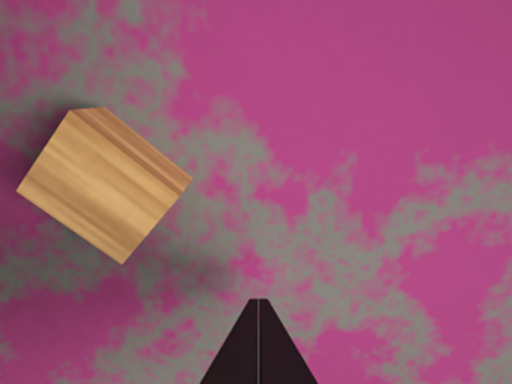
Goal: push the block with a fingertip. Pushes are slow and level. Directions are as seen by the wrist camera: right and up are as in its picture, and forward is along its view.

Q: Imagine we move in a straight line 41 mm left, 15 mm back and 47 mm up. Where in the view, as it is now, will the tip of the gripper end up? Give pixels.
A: (129, 172)

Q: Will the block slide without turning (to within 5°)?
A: No.

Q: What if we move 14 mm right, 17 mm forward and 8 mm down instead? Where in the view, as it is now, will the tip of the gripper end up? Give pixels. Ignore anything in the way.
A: (290, 308)

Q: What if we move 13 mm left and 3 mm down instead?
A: (224, 309)

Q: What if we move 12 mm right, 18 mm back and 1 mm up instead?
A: (298, 321)

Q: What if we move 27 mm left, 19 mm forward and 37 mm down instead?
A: (194, 372)

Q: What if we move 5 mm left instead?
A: (243, 302)

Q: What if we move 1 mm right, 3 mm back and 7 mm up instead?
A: (261, 285)
